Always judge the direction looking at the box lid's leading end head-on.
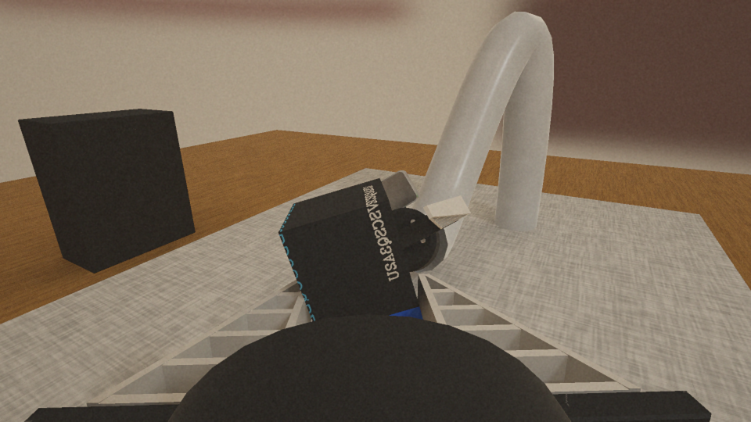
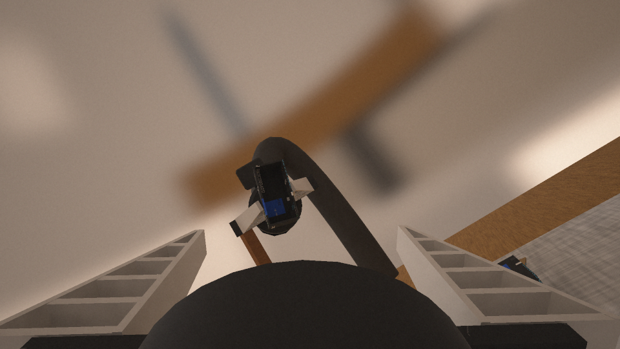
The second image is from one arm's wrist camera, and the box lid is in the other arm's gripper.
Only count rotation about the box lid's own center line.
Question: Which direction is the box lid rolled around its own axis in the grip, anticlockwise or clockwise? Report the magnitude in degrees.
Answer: clockwise, 16°
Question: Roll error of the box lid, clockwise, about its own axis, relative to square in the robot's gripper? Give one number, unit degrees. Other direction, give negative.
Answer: 16
